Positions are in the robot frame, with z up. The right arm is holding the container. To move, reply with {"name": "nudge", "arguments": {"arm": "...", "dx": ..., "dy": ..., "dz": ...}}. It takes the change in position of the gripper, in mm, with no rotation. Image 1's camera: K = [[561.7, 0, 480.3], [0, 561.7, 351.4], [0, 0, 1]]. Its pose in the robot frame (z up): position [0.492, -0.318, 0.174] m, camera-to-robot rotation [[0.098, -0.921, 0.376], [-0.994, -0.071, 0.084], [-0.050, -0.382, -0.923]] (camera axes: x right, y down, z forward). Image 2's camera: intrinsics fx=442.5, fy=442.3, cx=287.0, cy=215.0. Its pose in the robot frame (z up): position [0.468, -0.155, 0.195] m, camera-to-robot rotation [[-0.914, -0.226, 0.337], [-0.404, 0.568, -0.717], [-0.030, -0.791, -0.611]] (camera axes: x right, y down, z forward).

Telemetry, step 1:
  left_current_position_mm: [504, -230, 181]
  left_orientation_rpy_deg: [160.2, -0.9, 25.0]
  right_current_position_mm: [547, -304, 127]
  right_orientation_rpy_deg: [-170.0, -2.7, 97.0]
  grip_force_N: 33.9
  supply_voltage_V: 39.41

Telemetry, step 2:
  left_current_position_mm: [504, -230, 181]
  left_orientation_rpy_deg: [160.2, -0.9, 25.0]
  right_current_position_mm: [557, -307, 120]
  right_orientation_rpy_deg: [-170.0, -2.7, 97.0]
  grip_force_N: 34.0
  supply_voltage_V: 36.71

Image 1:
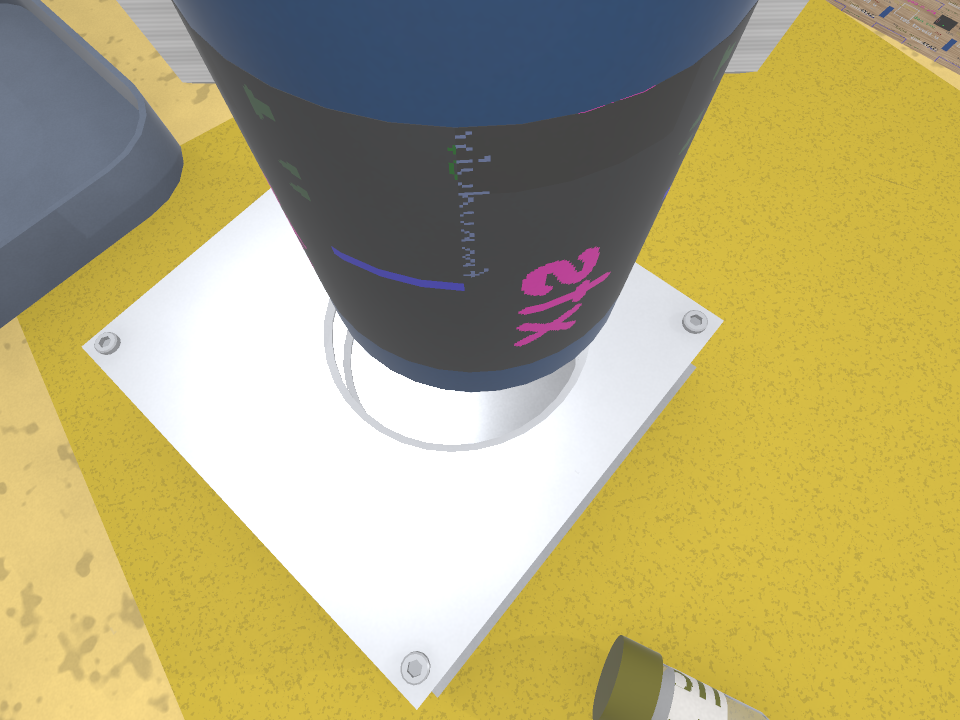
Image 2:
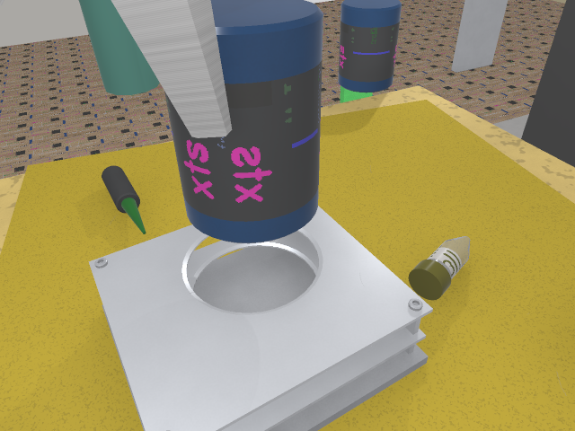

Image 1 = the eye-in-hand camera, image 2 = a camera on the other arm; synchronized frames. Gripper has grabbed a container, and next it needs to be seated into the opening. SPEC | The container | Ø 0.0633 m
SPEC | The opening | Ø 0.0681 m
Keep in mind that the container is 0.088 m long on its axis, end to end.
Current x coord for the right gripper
557 mm
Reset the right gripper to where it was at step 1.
{"name": "nudge", "arguments": {"arm": "right", "dx": -10, "dy": 3, "dz": 7}}
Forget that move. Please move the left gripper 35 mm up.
{"name": "nudge", "arguments": {"arm": "left", "dx": 0, "dy": 0, "dz": 35}}
